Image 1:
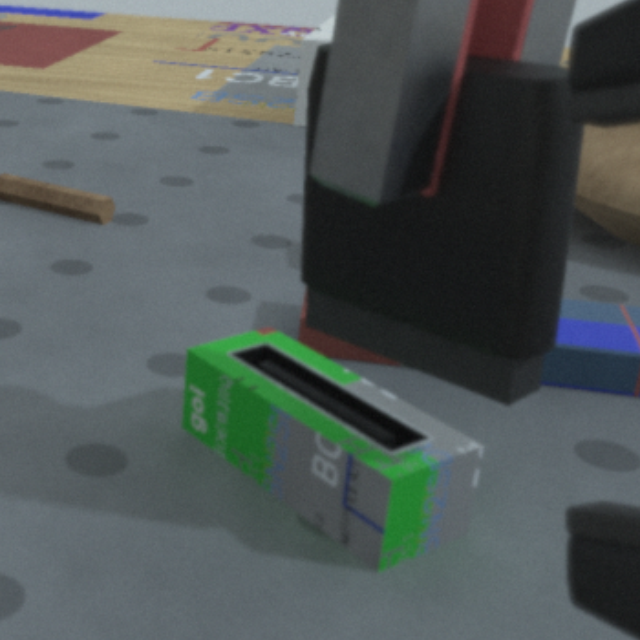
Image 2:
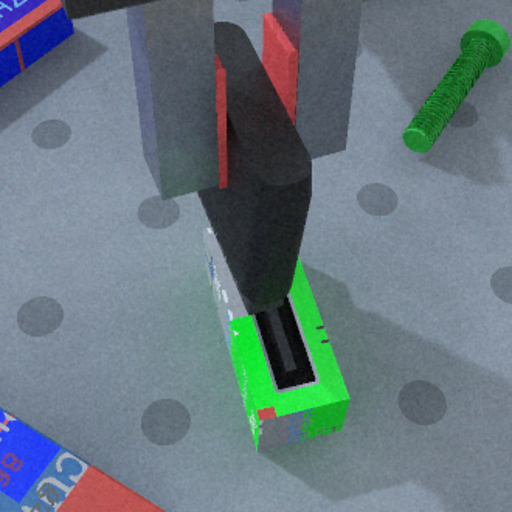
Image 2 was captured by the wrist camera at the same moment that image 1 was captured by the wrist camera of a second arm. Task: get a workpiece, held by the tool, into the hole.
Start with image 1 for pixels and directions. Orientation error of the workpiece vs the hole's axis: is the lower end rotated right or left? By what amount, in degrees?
right, 3 degrees
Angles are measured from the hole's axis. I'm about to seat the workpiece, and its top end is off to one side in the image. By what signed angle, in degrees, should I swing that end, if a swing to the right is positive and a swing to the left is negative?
3°
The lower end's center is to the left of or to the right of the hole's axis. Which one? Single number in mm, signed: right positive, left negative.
12
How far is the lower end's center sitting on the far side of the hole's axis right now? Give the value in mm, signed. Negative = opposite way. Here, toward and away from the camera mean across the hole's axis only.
-4
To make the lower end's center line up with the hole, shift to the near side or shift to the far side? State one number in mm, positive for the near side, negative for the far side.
-4
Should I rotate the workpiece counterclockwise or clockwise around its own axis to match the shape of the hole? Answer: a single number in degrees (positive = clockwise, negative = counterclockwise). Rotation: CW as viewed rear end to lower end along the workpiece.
6
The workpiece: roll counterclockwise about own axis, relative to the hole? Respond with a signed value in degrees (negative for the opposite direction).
6
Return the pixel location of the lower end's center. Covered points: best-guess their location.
(413, 356)
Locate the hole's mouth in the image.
(322, 393)
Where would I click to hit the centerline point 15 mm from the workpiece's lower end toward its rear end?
(421, 259)
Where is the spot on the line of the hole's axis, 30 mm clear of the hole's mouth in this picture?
(344, 208)
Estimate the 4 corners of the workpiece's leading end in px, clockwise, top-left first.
(304, 326), (335, 314), (539, 390), (508, 407)
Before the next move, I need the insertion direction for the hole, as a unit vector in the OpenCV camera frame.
[-0.01, 0.93, 0.38]
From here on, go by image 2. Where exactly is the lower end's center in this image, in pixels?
(234, 238)
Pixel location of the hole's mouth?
(272, 308)
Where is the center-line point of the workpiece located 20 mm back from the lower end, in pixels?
(241, 180)
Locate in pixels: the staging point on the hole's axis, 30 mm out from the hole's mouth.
(279, 223)
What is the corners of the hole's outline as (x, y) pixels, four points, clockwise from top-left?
(232, 243), (267, 235), (316, 381), (278, 390)
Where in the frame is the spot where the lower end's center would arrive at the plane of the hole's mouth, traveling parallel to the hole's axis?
(234, 266)
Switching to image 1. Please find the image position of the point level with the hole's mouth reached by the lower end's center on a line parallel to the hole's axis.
(404, 418)
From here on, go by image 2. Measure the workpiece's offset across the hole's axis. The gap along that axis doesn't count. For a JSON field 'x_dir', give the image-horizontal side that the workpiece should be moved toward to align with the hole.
right
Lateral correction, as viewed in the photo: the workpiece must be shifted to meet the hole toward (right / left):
Right
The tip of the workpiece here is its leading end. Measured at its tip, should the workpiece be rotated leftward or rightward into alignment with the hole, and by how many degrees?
Rightward, 3°
